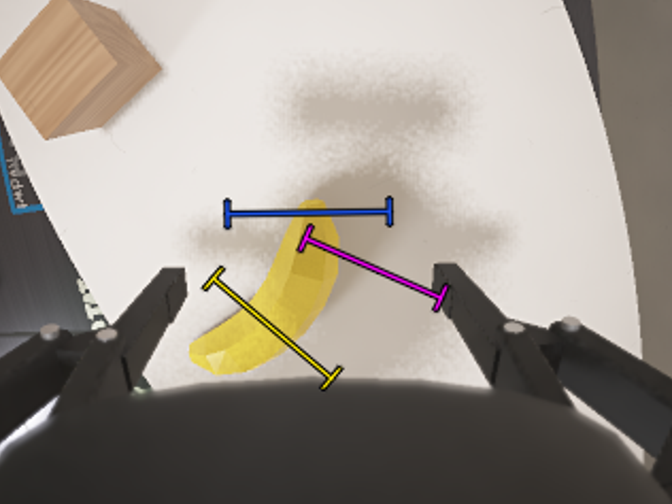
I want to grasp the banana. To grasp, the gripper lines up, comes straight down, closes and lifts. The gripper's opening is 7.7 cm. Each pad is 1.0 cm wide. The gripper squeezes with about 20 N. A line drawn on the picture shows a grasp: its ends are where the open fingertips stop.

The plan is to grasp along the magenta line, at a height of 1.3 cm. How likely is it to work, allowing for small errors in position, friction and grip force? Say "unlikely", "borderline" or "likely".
unlikely
